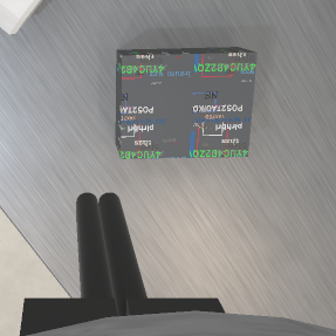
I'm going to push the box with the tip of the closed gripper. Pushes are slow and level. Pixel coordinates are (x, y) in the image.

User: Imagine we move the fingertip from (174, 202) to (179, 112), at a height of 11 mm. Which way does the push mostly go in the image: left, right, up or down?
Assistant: up

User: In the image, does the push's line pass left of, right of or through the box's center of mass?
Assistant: Through it

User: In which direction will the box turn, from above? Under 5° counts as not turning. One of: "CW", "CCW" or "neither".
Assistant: neither
